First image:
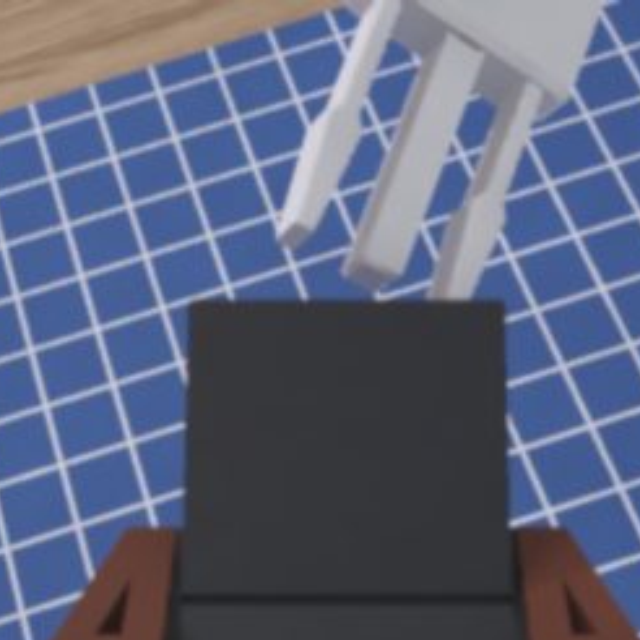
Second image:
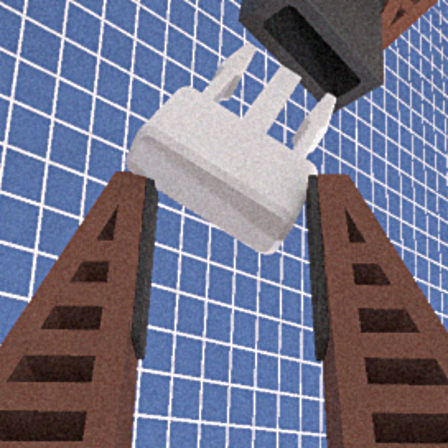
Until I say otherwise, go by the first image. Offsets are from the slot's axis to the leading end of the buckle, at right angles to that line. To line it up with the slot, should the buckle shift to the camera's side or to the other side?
the camera's side
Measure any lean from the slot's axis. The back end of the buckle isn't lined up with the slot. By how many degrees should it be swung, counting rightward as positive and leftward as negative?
-20°
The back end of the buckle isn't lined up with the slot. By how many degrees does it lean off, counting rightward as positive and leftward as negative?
+20°
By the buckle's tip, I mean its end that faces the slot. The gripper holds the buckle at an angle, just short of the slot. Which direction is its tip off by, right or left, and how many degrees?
Left, 20 degrees
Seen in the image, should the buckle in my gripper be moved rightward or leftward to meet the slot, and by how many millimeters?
Leftward, 2.3 mm
